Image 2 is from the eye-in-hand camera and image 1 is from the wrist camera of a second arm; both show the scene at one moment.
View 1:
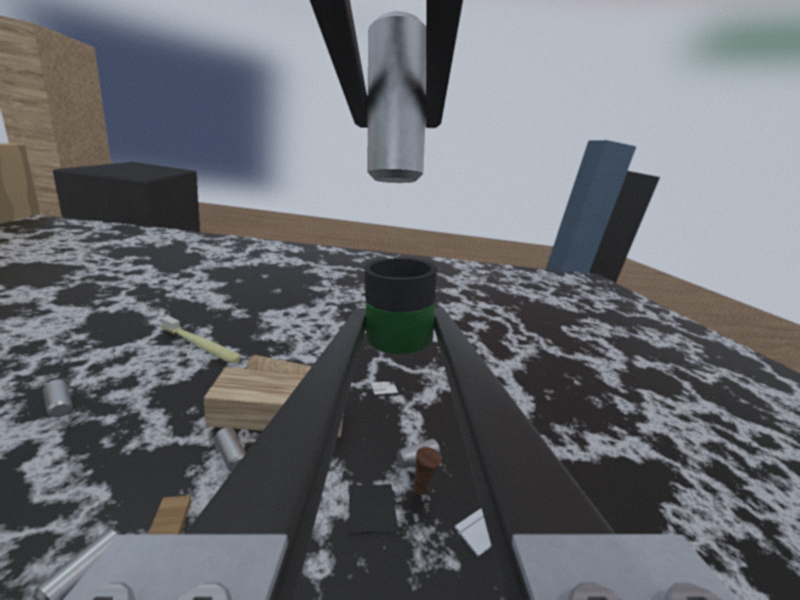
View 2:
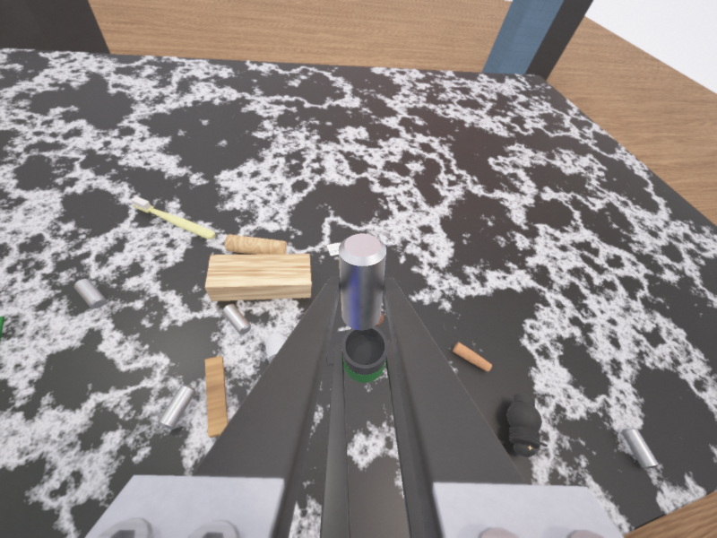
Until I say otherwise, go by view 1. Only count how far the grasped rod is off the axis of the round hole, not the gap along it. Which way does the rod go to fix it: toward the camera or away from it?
Toward the camera, 2.6 mm.
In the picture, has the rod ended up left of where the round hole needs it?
Yes
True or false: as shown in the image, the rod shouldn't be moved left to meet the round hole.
True
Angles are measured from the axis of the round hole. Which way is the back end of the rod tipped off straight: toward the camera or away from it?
The back end is tipped away from the camera.
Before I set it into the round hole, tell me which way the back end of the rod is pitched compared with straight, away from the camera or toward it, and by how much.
Away from the camera by 11°
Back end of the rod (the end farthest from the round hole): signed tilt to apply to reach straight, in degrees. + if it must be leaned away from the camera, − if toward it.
-11°
